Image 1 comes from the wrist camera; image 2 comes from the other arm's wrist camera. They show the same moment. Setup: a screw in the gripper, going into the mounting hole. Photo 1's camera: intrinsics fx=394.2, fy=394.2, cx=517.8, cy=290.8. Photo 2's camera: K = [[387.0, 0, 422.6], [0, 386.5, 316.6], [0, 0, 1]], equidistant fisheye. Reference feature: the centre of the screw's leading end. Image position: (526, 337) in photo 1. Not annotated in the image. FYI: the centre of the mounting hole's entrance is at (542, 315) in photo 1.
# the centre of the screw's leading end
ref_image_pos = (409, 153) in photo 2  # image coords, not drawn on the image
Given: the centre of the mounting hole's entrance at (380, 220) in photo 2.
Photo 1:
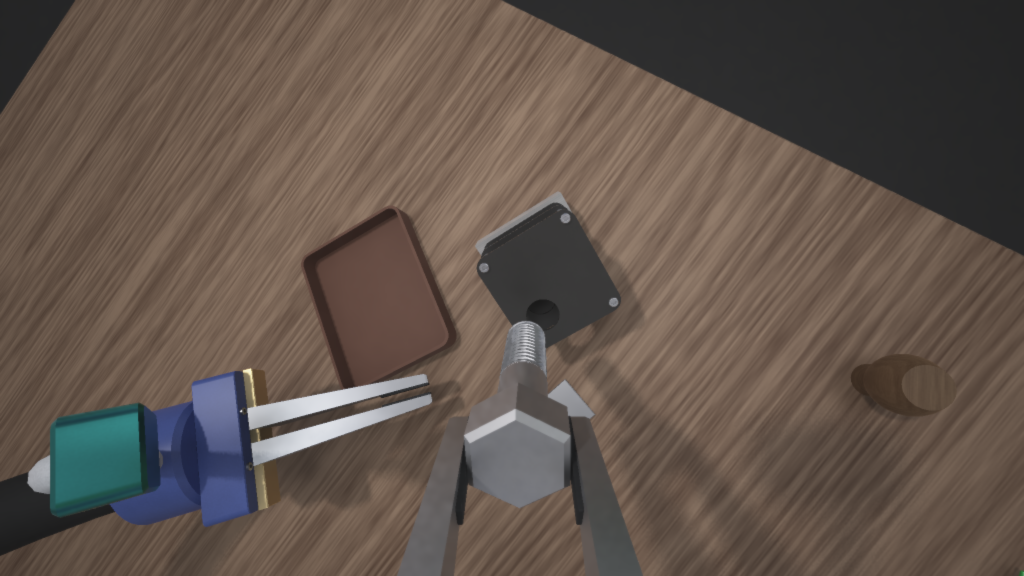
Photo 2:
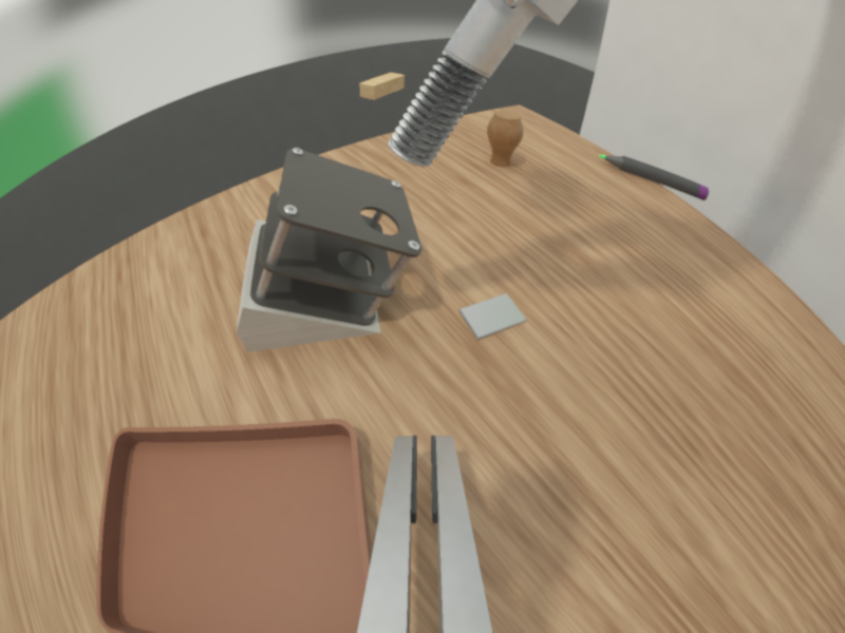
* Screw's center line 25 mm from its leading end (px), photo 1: (524, 360)
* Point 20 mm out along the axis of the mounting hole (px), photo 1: (545, 327)
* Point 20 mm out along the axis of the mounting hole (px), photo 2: (400, 186)
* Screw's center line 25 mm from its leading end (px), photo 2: (441, 102)
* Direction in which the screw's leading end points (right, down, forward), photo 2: [-0.49, 0.58, 0.65]
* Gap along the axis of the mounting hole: 39 mm
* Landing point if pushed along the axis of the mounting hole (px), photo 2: (367, 225)
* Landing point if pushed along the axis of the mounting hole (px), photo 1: (525, 311)

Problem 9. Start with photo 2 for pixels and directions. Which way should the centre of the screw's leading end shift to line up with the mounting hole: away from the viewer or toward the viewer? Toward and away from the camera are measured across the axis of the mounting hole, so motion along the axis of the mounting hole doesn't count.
Away

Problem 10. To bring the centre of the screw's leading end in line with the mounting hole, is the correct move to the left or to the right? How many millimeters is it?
4 mm right

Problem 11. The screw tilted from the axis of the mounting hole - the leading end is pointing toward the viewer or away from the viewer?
Away

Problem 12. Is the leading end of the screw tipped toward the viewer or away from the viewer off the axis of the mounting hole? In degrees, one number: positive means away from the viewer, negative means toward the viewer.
3

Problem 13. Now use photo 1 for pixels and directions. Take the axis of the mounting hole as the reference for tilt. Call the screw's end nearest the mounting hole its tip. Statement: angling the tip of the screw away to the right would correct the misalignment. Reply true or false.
false

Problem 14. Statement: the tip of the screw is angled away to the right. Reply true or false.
true
